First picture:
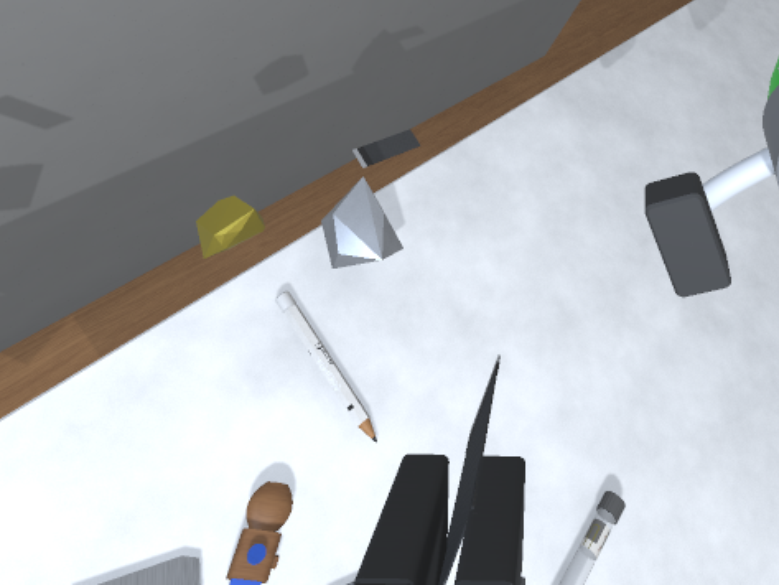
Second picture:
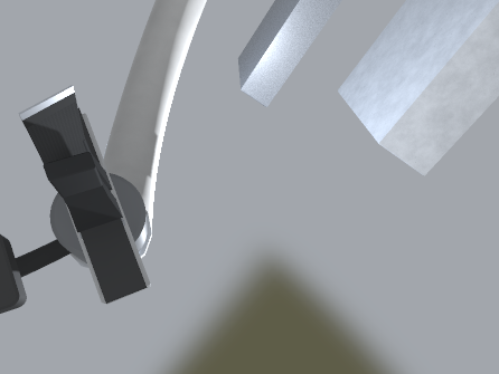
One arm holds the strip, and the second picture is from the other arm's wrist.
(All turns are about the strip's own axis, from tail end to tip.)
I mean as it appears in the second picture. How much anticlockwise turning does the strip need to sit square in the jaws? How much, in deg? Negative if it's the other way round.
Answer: -19
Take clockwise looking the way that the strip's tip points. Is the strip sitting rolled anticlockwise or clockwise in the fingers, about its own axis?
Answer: clockwise
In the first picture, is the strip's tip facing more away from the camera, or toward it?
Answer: away
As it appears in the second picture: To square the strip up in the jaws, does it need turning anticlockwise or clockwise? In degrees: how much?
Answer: 19° clockwise
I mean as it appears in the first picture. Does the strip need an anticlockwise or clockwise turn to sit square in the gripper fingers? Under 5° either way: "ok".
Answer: anticlockwise
